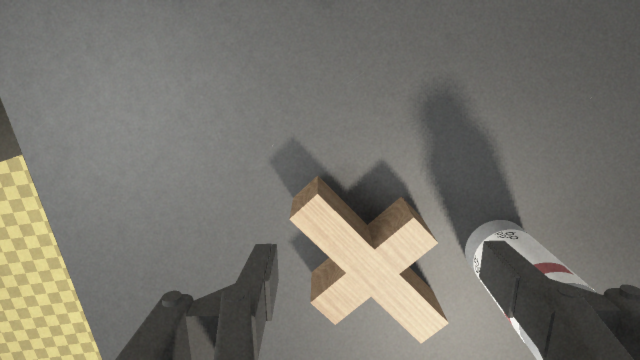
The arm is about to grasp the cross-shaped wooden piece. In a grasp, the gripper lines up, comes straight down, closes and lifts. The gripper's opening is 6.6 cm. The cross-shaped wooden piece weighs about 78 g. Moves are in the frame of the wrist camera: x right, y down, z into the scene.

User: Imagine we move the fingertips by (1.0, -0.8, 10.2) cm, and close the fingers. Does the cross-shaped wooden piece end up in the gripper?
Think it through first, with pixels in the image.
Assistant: Open fingertips: (313, 211) and (426, 210)
Their height above the table: 2.3 cm
Way in: a finger hits the cross-shaped wooden piece at (312, 229).
Answer: No.

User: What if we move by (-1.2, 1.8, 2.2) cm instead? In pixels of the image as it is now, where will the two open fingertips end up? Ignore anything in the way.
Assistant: (253, 295) and (426, 293)

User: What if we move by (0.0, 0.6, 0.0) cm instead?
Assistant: (278, 281) and (480, 278)

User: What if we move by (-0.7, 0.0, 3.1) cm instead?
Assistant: (268, 246) and (431, 243)

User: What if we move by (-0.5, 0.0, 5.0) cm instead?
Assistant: (278, 238) and (424, 236)
